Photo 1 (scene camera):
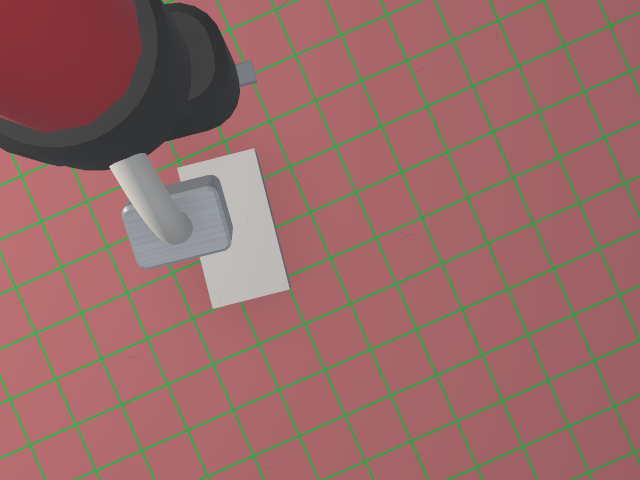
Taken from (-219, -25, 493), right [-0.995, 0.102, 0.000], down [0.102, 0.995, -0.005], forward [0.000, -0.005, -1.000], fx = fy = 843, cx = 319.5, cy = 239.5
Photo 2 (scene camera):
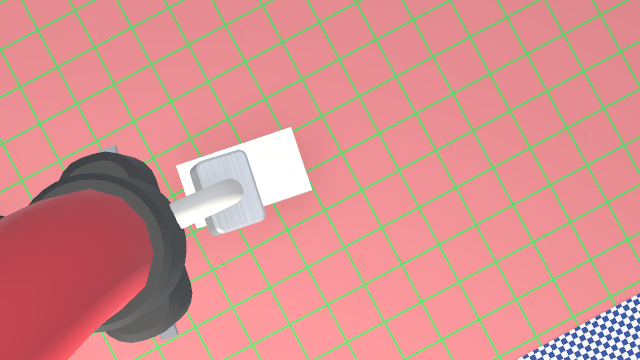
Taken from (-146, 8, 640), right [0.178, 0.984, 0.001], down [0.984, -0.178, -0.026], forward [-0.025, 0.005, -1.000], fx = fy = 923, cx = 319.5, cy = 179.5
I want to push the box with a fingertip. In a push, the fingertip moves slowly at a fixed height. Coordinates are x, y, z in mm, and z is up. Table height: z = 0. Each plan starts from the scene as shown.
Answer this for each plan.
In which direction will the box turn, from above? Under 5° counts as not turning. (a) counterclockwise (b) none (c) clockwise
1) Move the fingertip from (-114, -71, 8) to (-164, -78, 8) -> c
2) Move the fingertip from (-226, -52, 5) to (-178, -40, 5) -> b
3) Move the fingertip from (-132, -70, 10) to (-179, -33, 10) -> c
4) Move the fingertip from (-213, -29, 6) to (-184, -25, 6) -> c
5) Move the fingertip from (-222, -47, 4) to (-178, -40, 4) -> b
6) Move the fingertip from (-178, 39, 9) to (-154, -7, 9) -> c
